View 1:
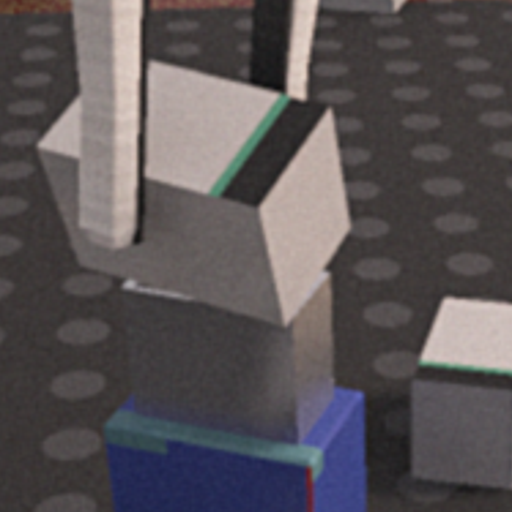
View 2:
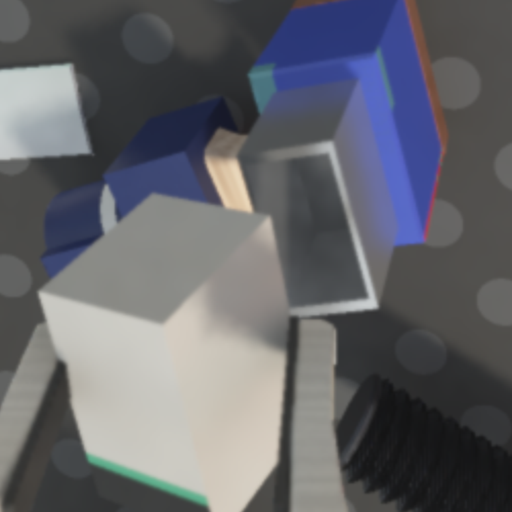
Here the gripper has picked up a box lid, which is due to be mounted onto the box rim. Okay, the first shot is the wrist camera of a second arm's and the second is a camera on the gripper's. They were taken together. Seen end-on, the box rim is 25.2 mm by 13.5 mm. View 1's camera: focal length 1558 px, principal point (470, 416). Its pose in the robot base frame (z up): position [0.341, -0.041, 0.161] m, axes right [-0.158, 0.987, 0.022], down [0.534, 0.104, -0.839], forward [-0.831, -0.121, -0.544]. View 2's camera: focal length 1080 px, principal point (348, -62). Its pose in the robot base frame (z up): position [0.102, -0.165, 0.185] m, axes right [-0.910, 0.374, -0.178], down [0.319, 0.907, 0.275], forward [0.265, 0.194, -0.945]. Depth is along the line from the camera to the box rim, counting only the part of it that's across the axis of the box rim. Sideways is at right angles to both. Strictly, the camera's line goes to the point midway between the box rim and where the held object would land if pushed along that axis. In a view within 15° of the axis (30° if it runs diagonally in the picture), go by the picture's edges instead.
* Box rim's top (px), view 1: (226, 279)
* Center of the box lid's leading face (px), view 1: (216, 247)
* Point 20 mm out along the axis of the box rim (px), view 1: (217, 145)
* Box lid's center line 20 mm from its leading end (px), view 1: (185, 132)
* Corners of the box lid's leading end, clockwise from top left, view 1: (152, 173), (350, 229), (285, 328), (80, 266)
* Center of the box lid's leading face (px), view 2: (233, 302)
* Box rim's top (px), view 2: (307, 232)
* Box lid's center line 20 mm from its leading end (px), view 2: (133, 411)
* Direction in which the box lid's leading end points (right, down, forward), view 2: [0.49, -0.35, 0.80]
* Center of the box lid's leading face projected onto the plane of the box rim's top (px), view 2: (253, 260)
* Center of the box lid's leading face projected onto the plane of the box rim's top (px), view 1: (220, 312)
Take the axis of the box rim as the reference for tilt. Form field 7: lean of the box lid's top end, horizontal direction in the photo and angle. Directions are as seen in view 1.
Left, 7°
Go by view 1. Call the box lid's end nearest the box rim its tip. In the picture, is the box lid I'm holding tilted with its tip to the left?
No
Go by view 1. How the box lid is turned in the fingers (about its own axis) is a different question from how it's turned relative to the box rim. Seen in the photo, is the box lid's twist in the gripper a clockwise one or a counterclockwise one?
It's a counterclockwise twist.
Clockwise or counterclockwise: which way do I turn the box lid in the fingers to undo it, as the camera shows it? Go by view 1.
clockwise
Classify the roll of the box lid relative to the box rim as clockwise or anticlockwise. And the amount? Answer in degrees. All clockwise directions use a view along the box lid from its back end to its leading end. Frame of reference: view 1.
Clockwise, 7°
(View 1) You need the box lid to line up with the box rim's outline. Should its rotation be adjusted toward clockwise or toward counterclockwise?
It should be adjusted toward counterclockwise.
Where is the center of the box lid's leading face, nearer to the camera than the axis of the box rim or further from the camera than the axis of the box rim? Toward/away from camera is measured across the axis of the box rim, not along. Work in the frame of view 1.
Nearer
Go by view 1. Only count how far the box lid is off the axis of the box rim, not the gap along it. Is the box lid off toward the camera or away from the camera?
toward the camera
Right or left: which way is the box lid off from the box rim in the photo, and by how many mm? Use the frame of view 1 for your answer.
Left, 1 mm
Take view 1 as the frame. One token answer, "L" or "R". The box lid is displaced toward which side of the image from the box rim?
L
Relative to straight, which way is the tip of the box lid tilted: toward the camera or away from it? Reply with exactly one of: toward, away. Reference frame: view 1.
away
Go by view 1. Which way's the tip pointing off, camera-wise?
Away from the camera.
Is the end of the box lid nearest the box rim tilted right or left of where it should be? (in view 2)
right
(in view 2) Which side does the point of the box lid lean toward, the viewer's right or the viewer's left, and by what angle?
The viewer's right, 15°
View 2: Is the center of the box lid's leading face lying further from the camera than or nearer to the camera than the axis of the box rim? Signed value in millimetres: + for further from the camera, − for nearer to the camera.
+8
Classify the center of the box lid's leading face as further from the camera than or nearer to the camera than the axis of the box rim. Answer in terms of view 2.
Further
